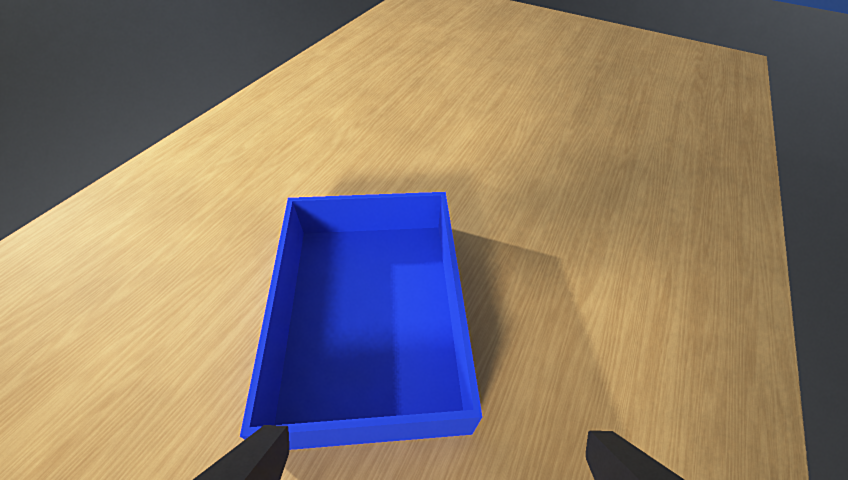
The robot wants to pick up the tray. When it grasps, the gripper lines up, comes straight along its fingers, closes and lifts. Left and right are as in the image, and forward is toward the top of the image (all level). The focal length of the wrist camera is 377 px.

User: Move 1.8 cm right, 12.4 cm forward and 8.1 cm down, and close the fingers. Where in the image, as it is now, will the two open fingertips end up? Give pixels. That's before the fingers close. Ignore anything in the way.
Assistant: (383, 265) and (522, 268)

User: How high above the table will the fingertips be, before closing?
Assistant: 3.8 cm

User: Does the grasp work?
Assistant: Yes
